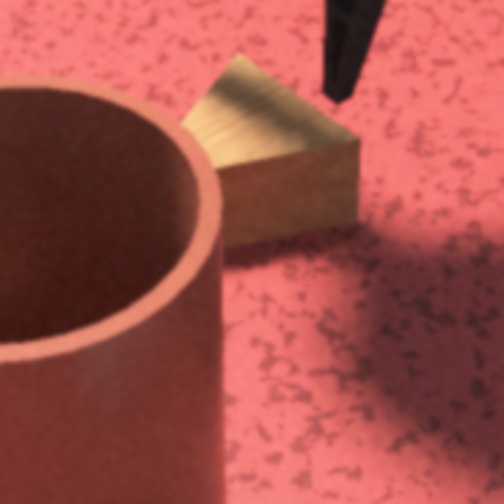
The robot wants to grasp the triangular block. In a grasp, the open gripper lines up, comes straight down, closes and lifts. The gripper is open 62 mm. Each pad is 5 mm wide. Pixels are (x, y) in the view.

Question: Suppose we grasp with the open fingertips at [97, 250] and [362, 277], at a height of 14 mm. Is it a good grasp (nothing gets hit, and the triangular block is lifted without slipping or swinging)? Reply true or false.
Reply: false
